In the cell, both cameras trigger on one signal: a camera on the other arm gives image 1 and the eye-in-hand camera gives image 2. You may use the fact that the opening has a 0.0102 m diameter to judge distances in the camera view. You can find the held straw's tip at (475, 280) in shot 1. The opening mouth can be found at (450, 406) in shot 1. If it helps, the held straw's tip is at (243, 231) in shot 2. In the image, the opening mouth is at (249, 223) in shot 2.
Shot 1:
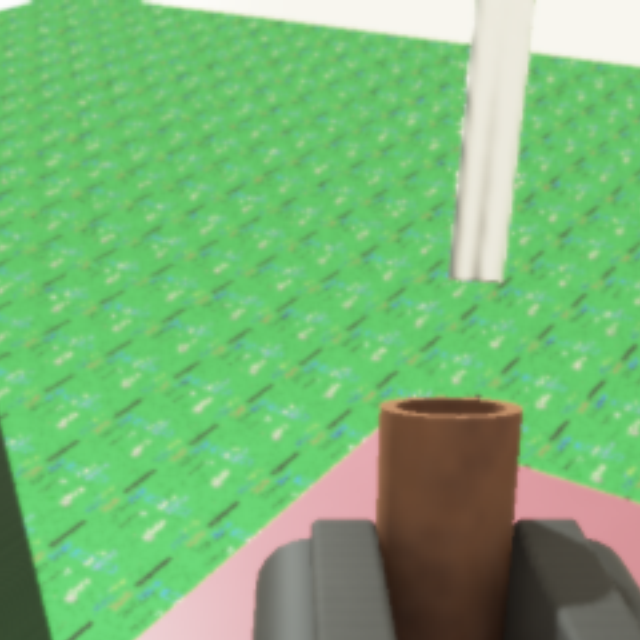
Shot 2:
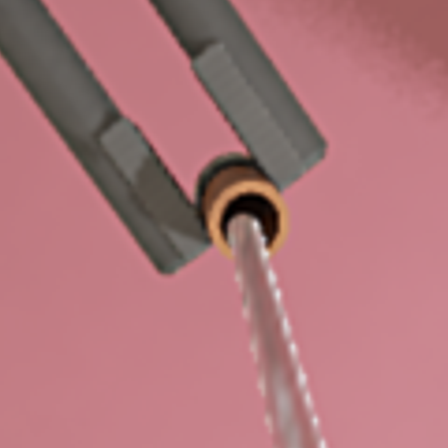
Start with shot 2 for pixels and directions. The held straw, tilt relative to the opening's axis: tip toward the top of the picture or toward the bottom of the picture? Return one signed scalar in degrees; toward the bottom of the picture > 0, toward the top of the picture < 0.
-6
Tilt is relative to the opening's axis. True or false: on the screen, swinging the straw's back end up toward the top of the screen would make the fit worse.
False
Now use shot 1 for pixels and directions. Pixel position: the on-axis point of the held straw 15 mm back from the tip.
(495, 89)
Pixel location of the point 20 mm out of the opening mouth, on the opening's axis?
(464, 168)
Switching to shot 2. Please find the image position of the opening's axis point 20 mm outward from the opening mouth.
(258, 238)
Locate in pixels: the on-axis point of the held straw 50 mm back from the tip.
(265, 318)
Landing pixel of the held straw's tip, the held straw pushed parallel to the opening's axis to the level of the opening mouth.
(239, 223)
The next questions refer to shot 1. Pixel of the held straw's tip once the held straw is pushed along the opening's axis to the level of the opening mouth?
(467, 408)
